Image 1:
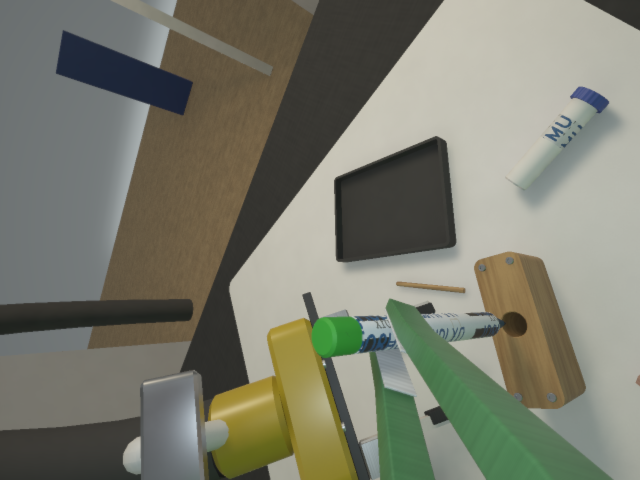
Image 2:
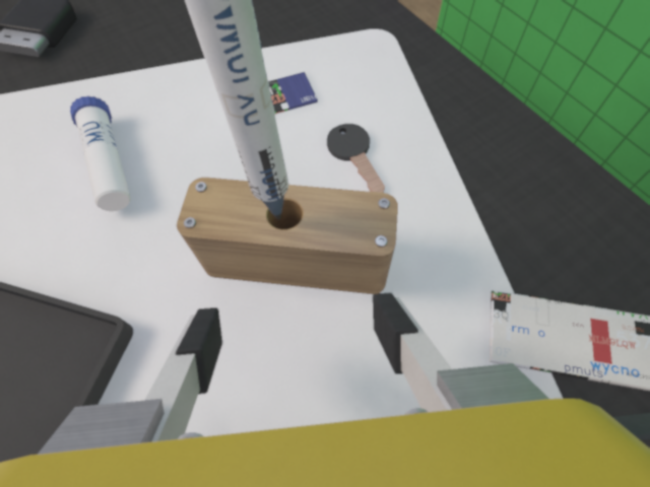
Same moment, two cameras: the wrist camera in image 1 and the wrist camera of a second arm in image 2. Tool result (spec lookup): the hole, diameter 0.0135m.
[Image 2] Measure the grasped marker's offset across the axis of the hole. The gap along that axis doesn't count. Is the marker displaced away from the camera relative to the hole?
No

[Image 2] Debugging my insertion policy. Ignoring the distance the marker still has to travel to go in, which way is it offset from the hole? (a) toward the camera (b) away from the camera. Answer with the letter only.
a

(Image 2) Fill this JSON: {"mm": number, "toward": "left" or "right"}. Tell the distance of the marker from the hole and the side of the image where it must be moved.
{"mm": 3, "toward": "right"}

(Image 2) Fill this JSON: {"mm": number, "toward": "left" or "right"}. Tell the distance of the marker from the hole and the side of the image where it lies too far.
{"mm": 3, "toward": "left"}
